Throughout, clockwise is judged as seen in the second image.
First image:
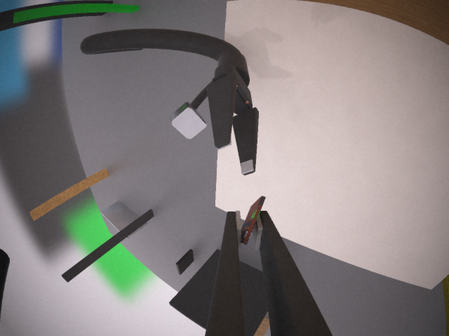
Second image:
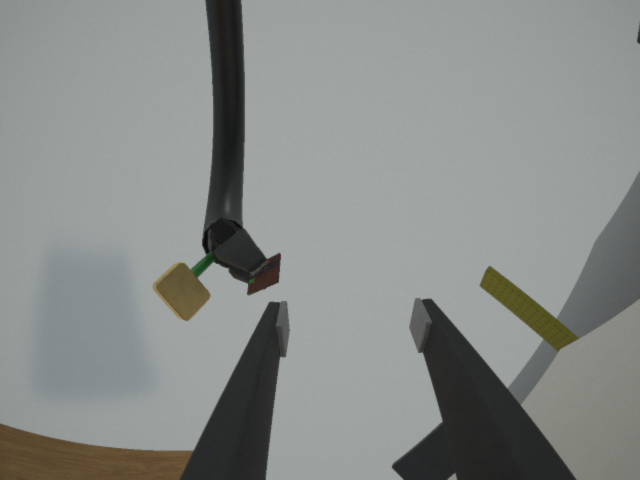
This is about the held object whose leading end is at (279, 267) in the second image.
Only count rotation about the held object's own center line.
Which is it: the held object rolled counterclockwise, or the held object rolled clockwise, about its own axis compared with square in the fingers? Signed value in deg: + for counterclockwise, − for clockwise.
24.0

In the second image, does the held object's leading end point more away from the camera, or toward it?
Toward
